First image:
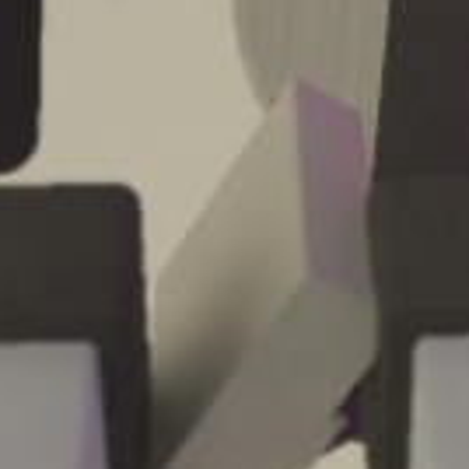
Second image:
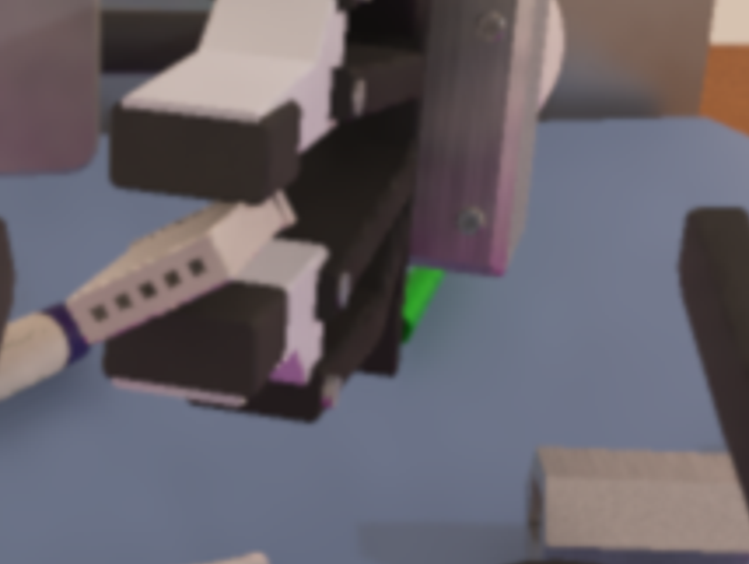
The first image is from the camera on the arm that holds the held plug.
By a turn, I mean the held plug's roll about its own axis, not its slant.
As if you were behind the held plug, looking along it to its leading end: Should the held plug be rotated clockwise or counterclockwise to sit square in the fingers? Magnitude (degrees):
Counterclockwise, 32°
